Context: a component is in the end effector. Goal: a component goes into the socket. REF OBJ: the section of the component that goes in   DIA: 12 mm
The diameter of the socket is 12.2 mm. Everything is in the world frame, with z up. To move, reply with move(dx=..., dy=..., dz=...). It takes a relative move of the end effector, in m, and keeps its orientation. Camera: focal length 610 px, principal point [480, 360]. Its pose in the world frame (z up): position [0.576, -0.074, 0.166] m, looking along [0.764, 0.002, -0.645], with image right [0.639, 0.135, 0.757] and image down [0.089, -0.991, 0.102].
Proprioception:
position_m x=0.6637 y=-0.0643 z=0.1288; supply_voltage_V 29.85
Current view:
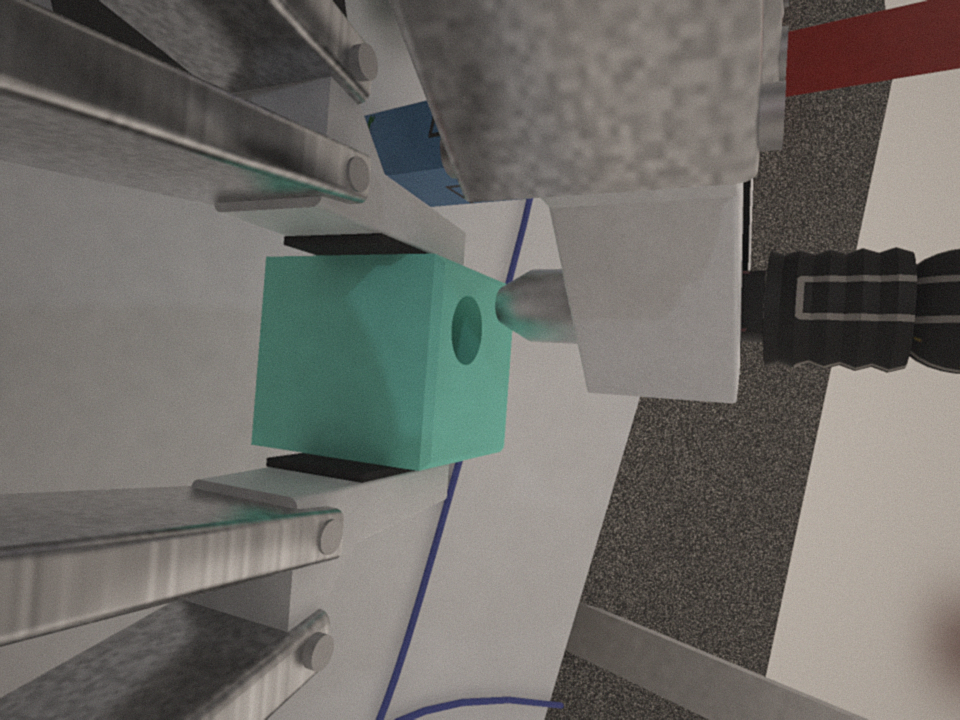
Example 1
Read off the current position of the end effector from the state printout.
x=0.6637 y=-0.0643 z=0.1288

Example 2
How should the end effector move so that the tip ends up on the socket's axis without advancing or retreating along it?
move(dx=0.0007, dy=-0.0045, dz=0.0001)
